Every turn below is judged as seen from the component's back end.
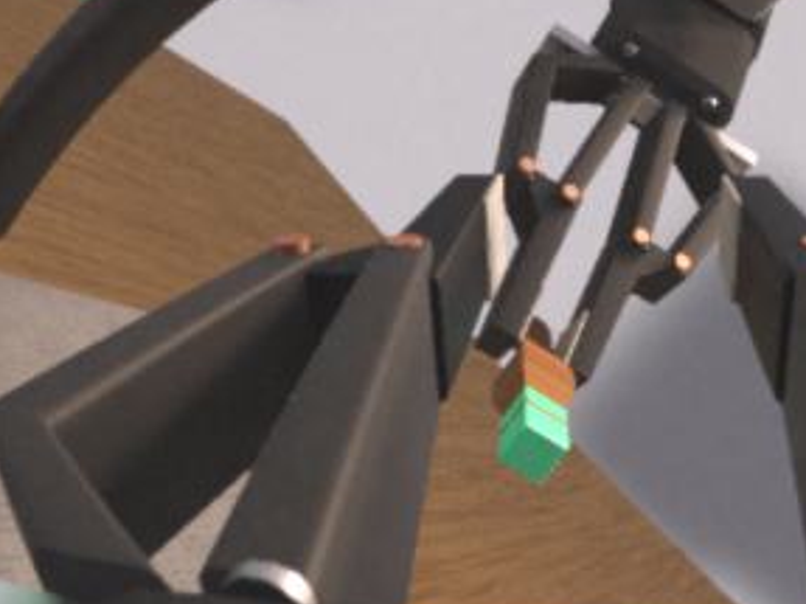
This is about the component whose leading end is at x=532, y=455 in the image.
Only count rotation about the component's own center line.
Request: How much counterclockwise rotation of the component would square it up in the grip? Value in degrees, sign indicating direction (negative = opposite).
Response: -3
